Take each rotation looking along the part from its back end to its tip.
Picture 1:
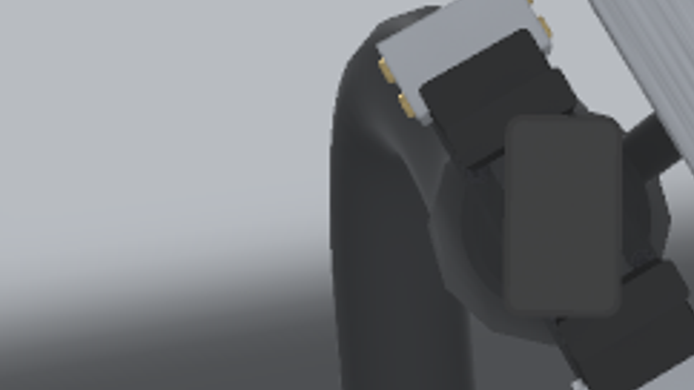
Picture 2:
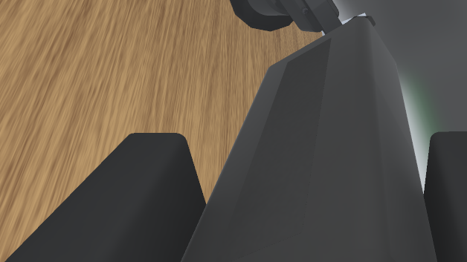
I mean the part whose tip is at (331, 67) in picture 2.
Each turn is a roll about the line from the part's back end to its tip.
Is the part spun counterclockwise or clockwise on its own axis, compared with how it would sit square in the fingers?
Counterclockwise
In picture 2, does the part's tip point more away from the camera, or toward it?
Away
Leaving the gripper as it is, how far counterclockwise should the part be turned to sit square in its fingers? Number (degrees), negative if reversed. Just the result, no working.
-31
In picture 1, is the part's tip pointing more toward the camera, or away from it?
Toward
